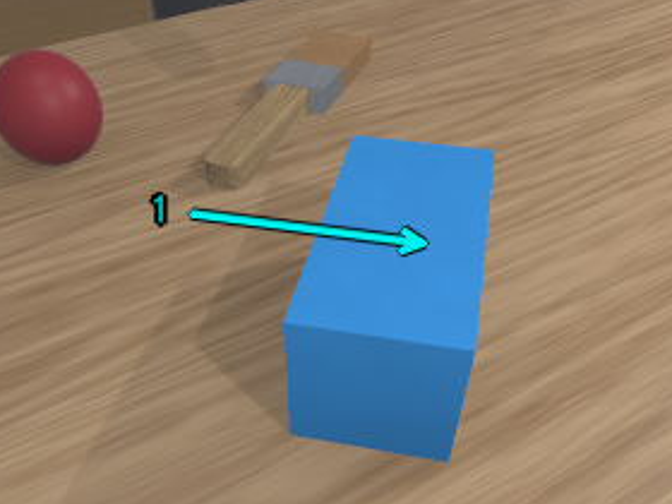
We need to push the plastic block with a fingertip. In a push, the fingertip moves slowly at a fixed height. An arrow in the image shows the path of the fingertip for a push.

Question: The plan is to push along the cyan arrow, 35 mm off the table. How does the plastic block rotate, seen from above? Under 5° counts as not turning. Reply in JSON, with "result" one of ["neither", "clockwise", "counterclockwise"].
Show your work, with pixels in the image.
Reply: The push goes from (193, 214) to (422, 243).
In the image, it goes mostly right.
The center of mass is at (397, 286). Projected to the push's height, it's at (400, 257).
The push's line passes above the center of mass.
Pushing right, above the center of mass, turns it clockwise.
Answer: {"result": "clockwise"}
